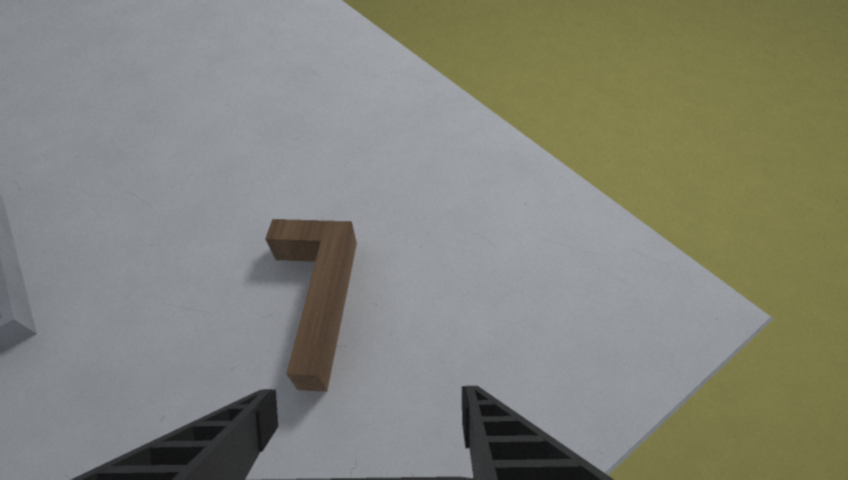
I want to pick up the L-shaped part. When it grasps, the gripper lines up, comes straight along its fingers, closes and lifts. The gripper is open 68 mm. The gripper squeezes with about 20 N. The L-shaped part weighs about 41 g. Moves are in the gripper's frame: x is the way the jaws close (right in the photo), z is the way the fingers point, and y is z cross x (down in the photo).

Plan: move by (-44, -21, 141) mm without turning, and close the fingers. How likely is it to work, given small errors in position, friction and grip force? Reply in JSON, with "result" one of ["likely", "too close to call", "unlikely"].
{"result": "likely"}

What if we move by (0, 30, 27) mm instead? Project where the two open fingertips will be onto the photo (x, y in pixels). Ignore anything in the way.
(302, 442) and (457, 439)

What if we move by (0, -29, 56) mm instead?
(312, 295) and (452, 292)
